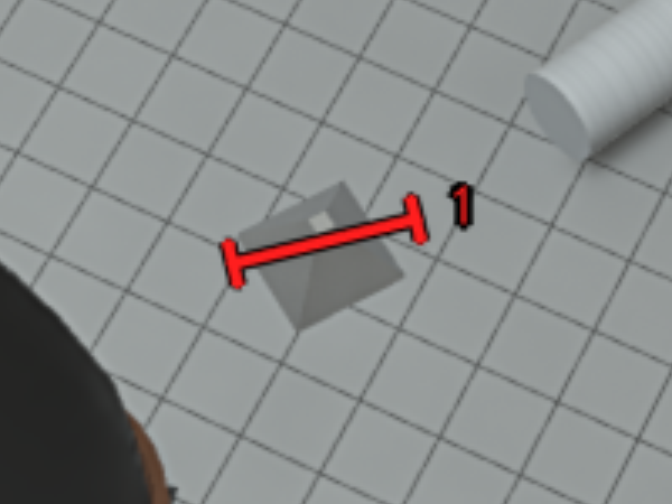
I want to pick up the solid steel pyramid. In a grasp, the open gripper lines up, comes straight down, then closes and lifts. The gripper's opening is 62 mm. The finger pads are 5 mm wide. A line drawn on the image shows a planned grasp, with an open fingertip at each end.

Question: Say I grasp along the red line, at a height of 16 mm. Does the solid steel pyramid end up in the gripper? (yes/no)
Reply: no
